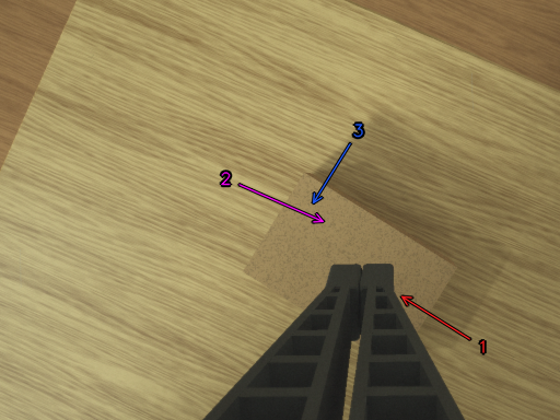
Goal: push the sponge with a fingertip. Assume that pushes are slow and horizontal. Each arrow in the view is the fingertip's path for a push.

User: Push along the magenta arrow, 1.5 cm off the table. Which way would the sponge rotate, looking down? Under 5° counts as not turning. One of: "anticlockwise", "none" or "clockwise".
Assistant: clockwise
